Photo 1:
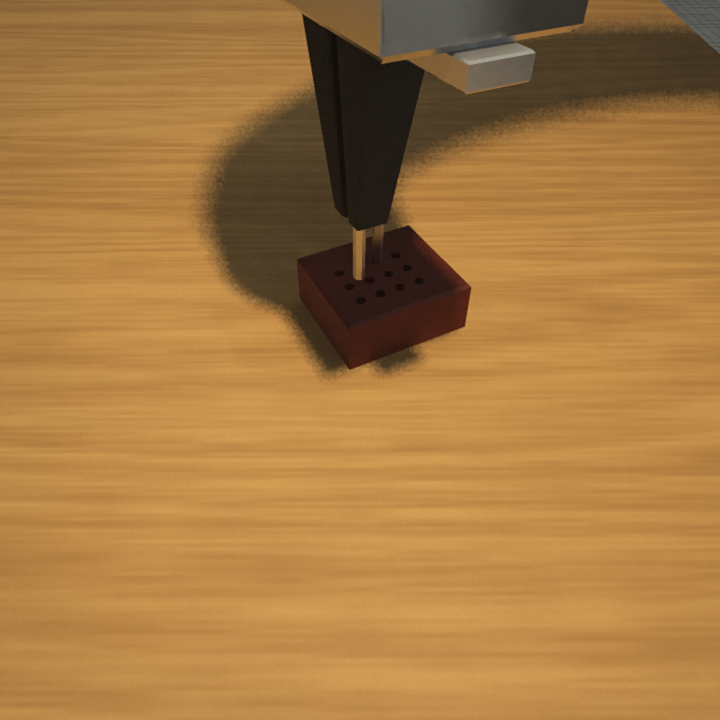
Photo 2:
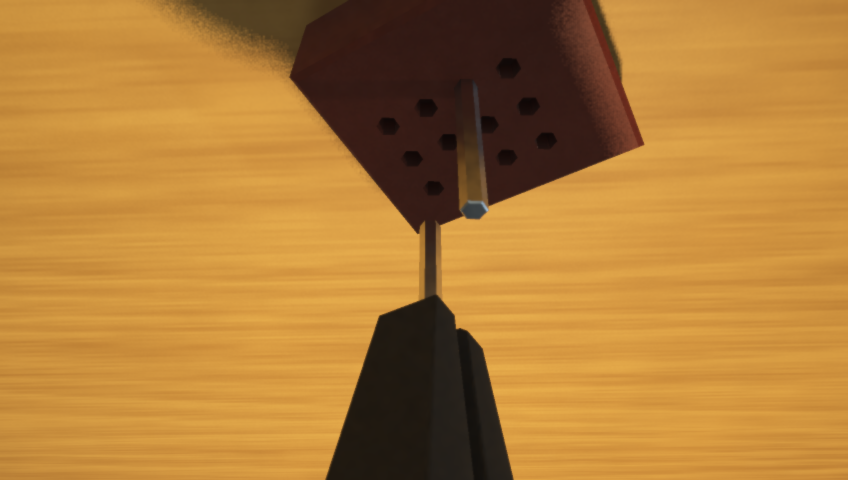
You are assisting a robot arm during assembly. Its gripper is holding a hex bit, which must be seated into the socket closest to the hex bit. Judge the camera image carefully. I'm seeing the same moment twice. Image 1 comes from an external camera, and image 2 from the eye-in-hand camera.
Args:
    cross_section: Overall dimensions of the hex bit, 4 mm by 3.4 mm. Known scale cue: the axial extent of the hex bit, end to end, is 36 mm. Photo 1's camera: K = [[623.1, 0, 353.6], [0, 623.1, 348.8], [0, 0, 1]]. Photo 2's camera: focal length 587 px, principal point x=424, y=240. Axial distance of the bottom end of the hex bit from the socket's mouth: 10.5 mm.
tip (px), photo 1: x=358, y=277
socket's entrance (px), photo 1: x=360, y=300
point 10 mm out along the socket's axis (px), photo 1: x=360, y=277
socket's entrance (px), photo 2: x=433, y=188
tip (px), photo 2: x=430, y=226
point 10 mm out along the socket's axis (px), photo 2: x=433, y=223
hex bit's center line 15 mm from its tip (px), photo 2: x=430, y=287
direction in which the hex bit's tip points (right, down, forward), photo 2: [0.01, -0.72, 0.70]
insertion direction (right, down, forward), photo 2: [0.01, -0.72, 0.70]
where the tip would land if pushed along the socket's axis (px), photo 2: x=430, y=189
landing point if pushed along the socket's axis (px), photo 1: x=358, y=300

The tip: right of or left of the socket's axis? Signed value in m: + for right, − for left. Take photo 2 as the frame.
-0.0006

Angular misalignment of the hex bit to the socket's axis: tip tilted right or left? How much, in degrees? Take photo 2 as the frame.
left, 0.4 degrees

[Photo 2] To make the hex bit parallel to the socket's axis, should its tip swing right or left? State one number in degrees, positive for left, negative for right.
-0.4

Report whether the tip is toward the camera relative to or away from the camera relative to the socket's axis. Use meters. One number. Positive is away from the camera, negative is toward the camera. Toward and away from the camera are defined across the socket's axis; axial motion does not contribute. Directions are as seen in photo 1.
-0.0002
